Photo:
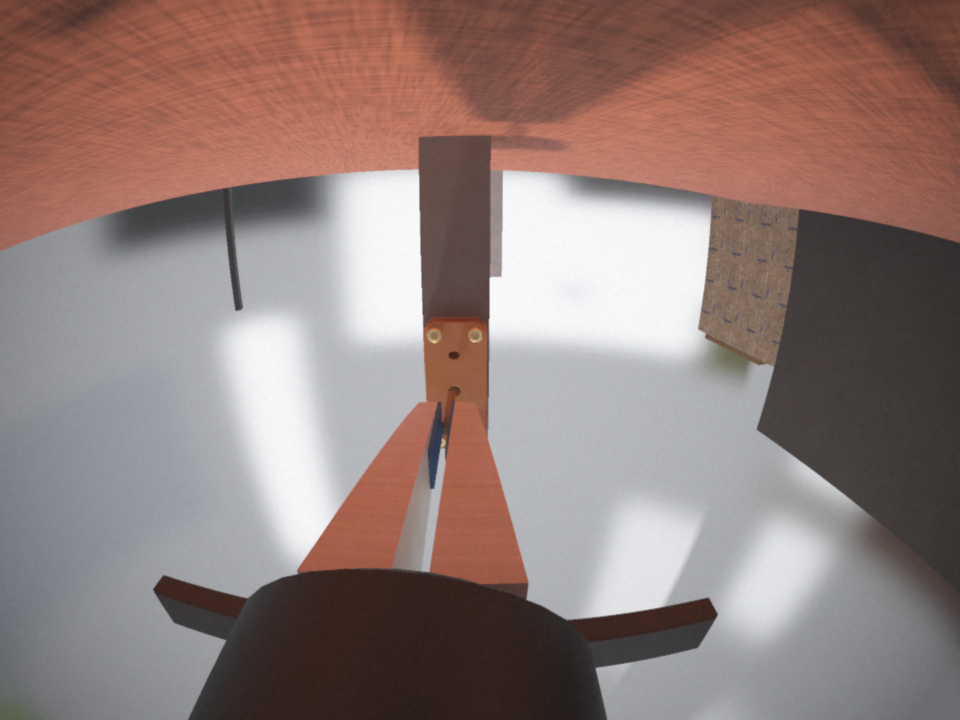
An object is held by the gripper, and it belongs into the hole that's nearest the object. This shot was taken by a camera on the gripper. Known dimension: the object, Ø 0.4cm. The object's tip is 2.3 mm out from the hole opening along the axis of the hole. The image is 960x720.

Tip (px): (451, 394)
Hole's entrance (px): (454, 391)
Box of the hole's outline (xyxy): [449, 386, 460, 396]
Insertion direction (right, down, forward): [0.00, -0.36, 0.93]
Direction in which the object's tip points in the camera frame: [0.01, -0.36, 0.93]
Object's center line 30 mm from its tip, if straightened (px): (447, 426)
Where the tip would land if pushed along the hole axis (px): (451, 392)

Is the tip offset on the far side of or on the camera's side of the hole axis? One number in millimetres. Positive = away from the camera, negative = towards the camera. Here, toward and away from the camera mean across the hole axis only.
1

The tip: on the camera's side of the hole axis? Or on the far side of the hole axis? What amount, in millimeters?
Far side, 1 mm
